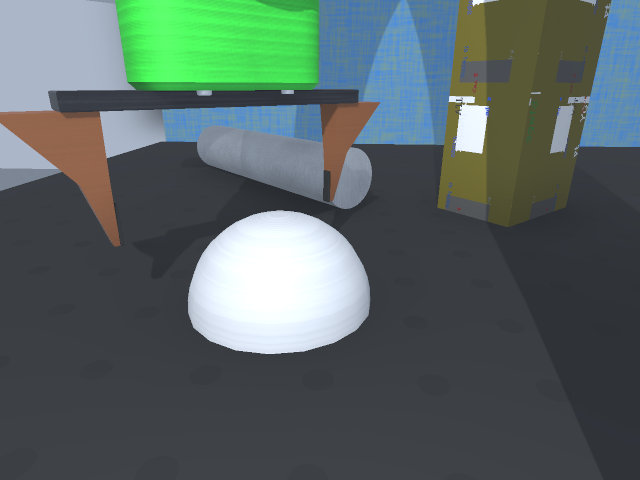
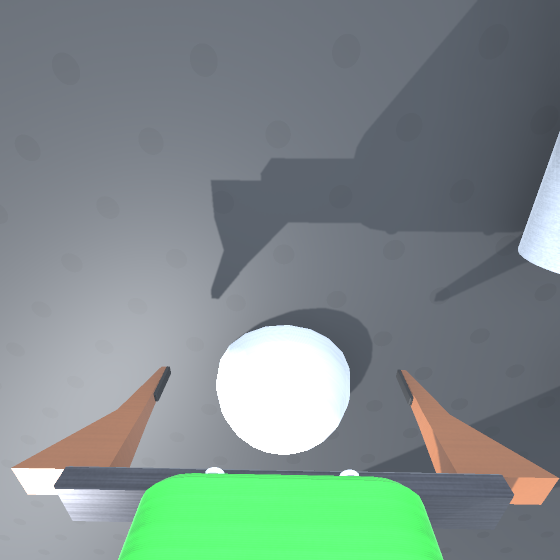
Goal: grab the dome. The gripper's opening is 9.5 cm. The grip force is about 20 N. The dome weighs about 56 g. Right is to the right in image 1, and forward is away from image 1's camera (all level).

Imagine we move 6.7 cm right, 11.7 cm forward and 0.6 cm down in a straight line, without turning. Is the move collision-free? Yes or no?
Yes
